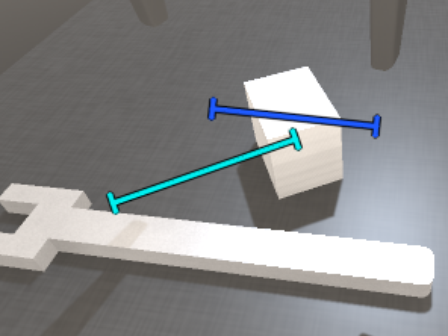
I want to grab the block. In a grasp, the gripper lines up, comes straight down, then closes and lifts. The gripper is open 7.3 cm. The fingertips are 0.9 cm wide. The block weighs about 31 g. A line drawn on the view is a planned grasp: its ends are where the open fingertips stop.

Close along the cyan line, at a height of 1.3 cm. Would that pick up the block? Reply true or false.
false
